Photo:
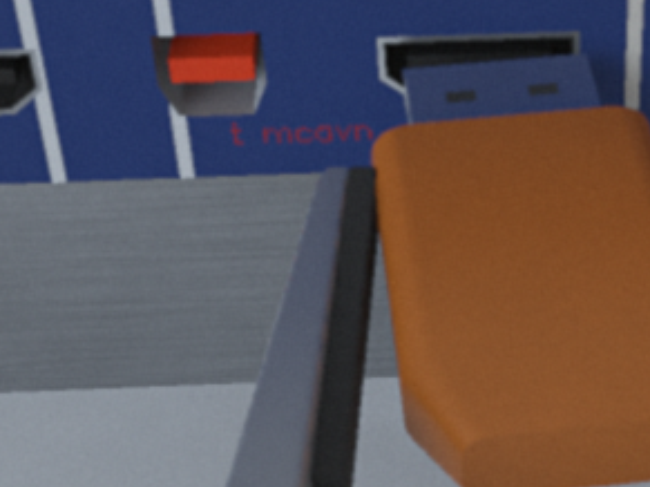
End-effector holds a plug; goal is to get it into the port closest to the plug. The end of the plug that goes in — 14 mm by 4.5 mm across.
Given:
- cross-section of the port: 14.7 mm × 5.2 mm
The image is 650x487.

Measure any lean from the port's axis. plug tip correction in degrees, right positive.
5
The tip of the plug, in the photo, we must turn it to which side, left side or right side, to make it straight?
right
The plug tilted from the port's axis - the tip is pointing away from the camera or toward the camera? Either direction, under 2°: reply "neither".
neither
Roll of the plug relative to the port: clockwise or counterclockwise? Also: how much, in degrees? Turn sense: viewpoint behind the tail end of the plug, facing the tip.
0°
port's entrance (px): (479, 66)
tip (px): (495, 83)
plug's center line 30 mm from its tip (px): (555, 356)
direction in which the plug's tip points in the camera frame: [-0.15, -0.63, 0.76]
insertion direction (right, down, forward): [-0.06, -0.63, 0.77]
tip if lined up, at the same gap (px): (480, 82)
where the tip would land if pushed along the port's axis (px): (494, 67)
